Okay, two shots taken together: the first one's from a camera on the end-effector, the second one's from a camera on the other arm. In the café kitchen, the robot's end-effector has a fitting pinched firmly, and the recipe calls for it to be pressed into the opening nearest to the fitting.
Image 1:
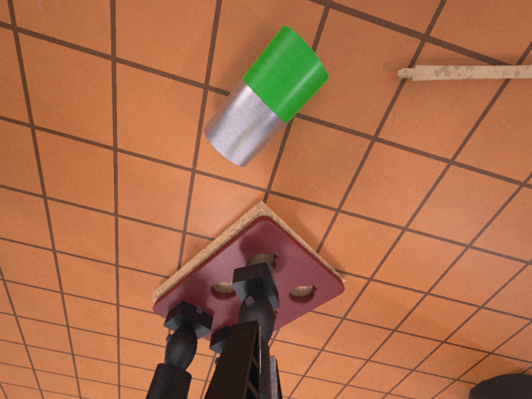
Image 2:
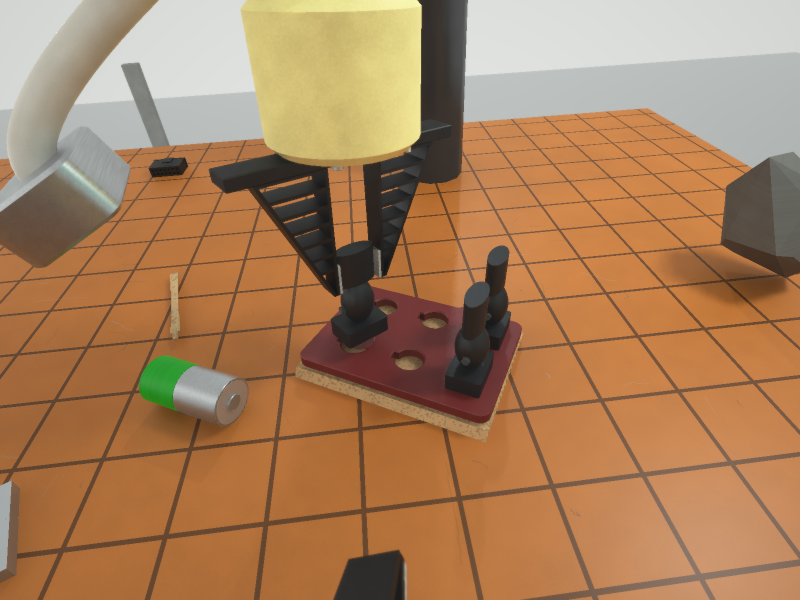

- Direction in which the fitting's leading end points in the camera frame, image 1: [-0.01, -0.48, 0.88]
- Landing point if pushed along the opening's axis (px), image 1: [256, 268]
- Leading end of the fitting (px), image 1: [256, 271]
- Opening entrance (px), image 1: [261, 264]

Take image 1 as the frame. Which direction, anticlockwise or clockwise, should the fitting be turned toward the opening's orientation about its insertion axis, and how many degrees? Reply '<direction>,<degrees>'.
anticlockwise,27
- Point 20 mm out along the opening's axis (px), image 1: [261, 292]

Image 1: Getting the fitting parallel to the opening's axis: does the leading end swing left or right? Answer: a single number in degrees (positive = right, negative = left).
0
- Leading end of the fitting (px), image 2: [361, 341]
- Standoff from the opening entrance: 2.3 mm
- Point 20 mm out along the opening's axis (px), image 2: [352, 315]
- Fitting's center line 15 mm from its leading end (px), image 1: [256, 292]
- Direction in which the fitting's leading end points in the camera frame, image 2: [0.01, 0.82, 0.57]

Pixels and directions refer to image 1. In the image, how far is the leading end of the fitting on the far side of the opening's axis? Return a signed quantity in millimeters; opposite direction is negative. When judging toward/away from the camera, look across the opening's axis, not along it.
+2.9

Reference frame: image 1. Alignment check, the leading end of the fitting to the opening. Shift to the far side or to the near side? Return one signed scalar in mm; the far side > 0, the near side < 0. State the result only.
-2.9
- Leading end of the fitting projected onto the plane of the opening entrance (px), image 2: [361, 344]
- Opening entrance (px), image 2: [355, 342]

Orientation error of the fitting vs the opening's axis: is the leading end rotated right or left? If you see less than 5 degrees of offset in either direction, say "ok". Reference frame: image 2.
ok
